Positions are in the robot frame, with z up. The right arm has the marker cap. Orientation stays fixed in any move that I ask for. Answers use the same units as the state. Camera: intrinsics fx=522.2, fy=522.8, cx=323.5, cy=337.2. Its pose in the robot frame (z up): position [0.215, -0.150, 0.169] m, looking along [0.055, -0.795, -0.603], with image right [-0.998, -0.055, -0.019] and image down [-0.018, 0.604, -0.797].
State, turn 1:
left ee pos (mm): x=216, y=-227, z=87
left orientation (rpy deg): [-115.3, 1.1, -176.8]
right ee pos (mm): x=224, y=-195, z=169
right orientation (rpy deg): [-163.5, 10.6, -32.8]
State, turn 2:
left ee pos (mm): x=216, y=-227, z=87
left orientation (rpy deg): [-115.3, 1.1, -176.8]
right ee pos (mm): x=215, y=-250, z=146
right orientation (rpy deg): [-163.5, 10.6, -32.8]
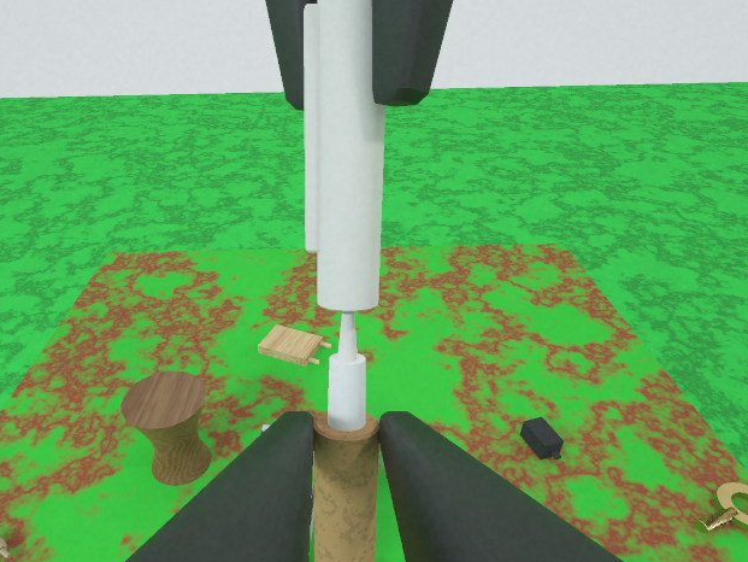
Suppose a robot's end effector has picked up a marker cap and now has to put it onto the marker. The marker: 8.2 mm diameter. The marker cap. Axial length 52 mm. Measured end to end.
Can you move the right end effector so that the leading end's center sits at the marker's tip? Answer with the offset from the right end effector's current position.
x=0, y=1, z=-2
